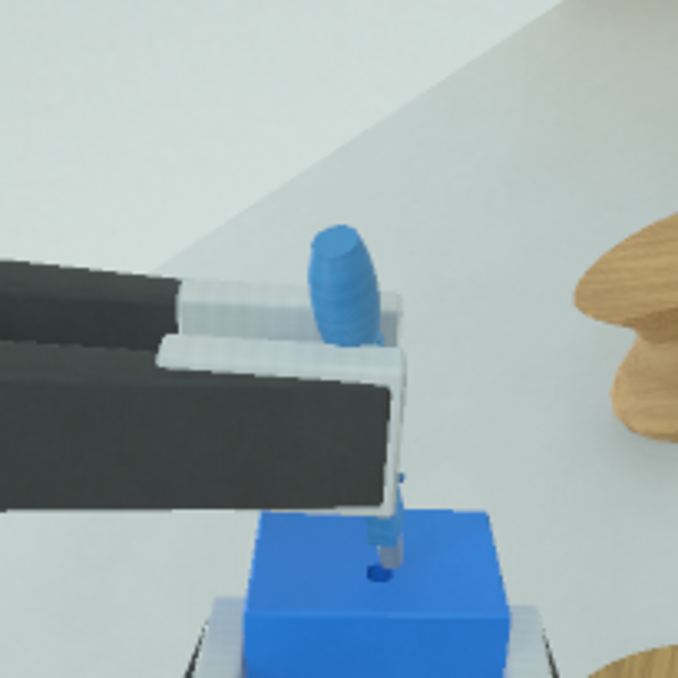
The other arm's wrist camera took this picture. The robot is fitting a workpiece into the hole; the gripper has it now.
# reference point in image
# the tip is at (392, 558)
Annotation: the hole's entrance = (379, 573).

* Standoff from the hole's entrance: 1.6 mm
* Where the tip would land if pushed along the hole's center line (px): (392, 569)

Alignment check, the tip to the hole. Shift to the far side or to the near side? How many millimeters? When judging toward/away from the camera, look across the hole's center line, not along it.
1.2 mm to the near side

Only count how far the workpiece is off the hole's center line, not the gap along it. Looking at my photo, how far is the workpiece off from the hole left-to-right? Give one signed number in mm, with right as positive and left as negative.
+1.7 mm

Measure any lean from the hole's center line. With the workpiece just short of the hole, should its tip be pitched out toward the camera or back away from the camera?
Out toward the camera

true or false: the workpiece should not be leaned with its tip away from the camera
true

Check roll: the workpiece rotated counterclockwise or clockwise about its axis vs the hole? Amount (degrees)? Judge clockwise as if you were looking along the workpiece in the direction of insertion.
Hard to tell from this view: probably between 38° clockwise and 11° counterclockwise. I'd look again from closer, or from another side.

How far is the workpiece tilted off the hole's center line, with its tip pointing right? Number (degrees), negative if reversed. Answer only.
9

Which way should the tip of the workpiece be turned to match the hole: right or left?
Left

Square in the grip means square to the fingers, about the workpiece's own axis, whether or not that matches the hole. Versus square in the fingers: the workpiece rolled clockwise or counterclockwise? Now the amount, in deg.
Can't tell exactly from this view: somewhere between 43° clockwise and 6° counterclockwise. A closer look or another angle would help.

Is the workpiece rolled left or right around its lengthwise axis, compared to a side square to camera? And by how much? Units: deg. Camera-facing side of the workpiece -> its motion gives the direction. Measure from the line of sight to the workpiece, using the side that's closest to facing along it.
Can't tell exactly from this view: somewhere between 30° left and 19° right. A closer look or another angle would help.
